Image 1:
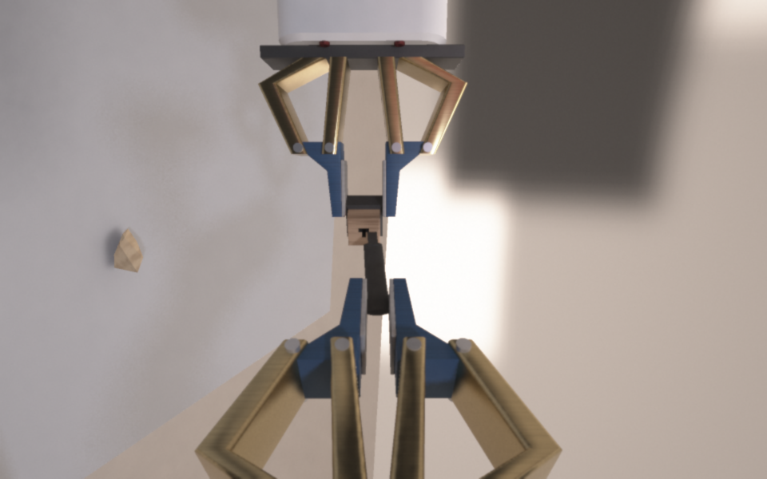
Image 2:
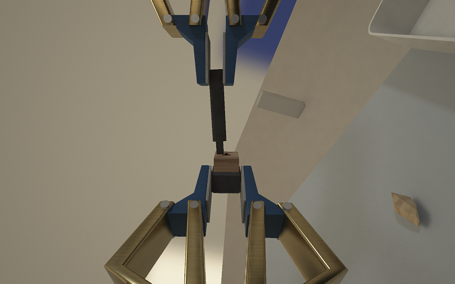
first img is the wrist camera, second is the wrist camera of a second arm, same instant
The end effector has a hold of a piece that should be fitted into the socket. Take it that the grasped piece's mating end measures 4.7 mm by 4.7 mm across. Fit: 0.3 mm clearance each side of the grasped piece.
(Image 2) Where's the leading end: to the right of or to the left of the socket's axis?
Left

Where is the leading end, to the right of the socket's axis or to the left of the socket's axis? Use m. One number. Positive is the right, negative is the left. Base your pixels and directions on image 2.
-0.0041

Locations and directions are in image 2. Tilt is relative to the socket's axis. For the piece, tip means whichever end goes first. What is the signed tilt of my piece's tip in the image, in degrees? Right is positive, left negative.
3°

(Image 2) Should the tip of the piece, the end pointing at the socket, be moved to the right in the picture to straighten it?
No

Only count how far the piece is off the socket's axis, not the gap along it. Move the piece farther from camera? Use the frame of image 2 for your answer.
No

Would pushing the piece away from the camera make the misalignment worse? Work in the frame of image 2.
Yes

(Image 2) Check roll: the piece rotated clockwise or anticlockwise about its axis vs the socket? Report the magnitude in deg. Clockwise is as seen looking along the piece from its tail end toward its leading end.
Can't tell exactly from this view: somewhere between 9 degrees clockwise and 21 degrees anticlockwise. I'd look again from closer, or from another side.
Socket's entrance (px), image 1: (363, 232)
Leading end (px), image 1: (372, 235)
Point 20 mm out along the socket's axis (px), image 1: (362, 256)
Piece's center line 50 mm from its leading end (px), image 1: (378, 305)
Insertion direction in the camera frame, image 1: [0.00, -0.55, 0.84]
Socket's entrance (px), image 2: (226, 154)
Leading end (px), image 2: (220, 153)
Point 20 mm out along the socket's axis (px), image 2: (226, 124)
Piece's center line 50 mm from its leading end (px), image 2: (216, 75)
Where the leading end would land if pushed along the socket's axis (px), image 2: (220, 153)
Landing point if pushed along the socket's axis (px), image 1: (372, 235)
